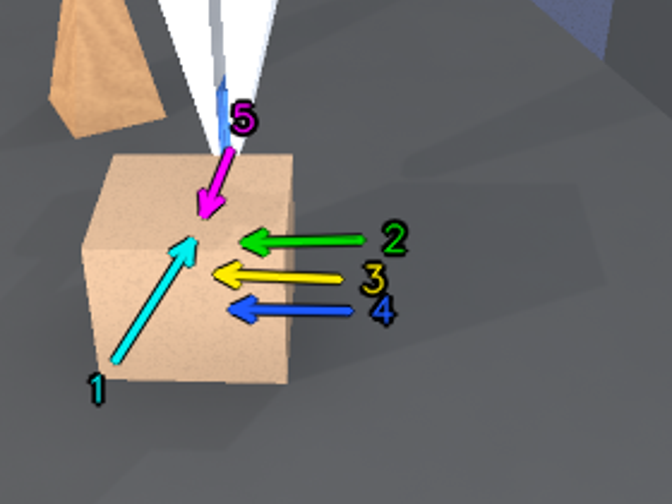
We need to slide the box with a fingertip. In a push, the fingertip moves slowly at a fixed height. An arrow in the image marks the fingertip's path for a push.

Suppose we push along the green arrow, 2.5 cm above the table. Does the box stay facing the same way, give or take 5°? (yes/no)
no
